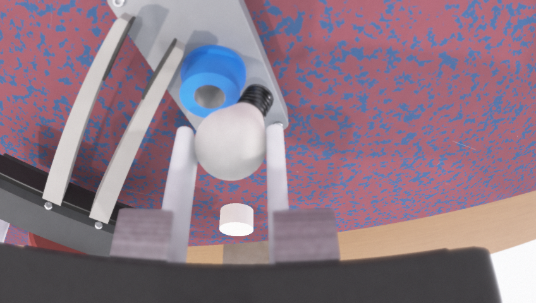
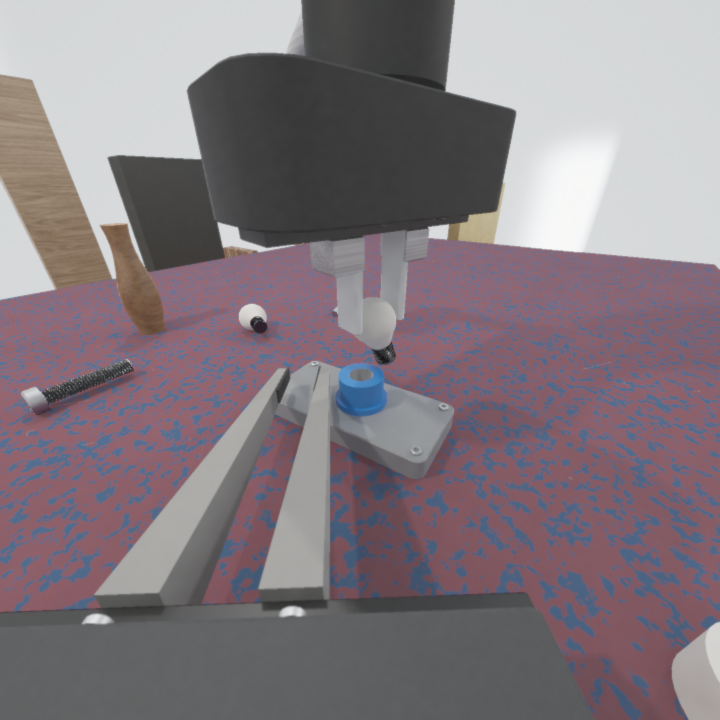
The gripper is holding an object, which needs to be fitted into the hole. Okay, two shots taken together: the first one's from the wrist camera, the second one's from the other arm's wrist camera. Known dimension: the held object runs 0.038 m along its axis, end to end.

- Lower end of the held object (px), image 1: [259, 96]
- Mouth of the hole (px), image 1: [209, 97]
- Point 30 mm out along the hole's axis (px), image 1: [200, 158]
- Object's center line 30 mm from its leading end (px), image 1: [226, 152]
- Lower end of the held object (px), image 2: [386, 358]
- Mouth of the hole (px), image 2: [361, 374]
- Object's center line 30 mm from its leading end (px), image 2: [370, 314]
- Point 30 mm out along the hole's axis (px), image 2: [360, 321]
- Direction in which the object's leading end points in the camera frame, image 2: [0.31, 0.71, 0.63]
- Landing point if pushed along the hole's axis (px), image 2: [385, 361]
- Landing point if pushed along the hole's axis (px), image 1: [259, 92]

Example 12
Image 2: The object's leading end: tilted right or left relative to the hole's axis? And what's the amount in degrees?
Right, 17°

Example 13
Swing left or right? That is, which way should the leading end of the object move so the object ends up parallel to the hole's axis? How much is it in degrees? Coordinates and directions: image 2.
Left, 17°

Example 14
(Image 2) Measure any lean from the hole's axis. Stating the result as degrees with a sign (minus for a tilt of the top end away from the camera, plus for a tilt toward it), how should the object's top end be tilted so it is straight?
-13°

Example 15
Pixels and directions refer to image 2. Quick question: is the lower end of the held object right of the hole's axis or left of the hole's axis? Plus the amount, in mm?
Right, 13.3 mm

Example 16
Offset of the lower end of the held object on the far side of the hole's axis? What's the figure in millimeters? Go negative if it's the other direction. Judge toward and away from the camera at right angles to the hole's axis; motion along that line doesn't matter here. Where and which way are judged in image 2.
14.4

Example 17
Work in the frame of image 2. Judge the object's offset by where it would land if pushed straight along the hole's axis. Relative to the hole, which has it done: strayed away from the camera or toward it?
away

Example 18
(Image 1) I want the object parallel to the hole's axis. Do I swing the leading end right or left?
Left

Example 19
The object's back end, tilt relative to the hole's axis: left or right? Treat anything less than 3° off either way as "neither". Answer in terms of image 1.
Left
